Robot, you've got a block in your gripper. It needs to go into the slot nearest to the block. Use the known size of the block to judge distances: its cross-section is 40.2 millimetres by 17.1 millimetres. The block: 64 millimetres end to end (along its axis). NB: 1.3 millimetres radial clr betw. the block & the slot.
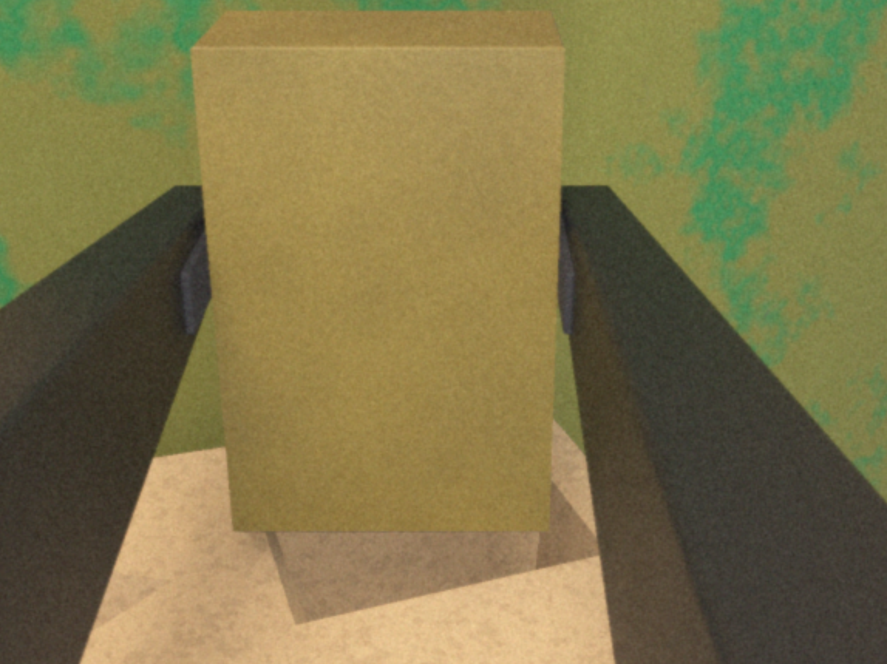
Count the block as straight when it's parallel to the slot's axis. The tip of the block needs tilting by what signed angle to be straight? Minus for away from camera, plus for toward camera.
+4°
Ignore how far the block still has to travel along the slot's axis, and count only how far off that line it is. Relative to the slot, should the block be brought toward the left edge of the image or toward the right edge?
It should be brought toward the right edge.
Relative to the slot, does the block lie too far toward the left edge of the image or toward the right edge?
It lies too far toward the left edge.
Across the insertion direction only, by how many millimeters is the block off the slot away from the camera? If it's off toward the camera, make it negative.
-2.3 mm
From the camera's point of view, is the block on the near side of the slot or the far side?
The near side.
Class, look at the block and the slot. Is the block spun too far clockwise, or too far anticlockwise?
clockwise
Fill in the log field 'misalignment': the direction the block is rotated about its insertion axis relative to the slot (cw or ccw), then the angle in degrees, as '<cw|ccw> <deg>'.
cw 22
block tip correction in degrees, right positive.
-4
